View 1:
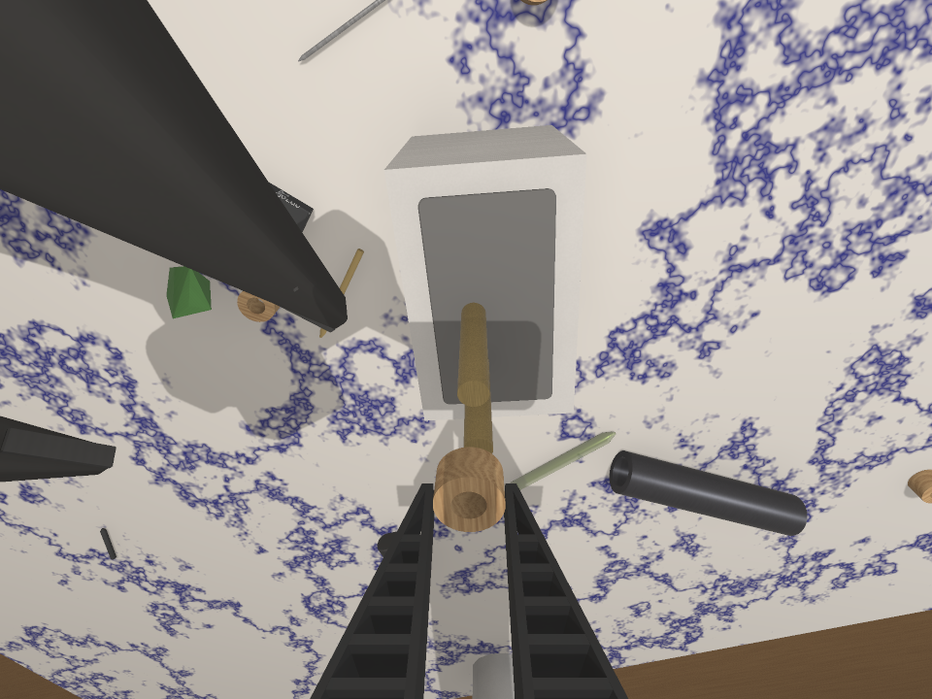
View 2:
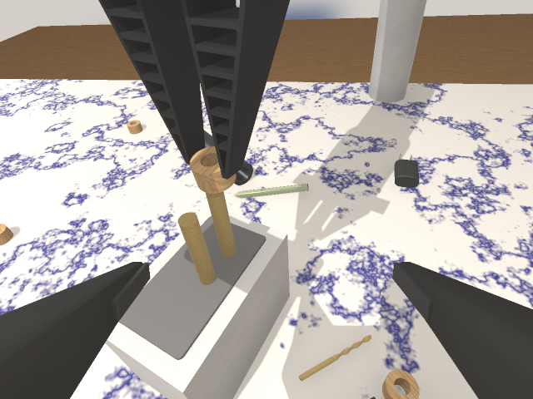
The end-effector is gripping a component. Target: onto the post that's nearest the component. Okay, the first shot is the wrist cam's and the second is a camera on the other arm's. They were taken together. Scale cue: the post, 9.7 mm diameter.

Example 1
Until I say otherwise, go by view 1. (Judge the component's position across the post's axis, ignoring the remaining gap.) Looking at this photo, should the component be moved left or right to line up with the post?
It should be moved right.
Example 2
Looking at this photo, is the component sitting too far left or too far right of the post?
It's sitting too far left.
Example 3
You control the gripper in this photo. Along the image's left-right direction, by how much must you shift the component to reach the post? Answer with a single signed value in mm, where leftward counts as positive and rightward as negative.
-2.7 mm
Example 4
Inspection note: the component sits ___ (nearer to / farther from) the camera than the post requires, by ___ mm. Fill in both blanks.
Farther from, 1.1 mm
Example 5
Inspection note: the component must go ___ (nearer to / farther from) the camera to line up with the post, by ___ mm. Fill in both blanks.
Nearer to, 1.1 mm
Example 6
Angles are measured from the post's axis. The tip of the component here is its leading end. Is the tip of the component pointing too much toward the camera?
No
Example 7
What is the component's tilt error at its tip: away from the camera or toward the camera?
The tip is off by 6° away from the camera.
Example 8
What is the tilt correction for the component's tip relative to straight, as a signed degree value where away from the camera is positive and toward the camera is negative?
-6°
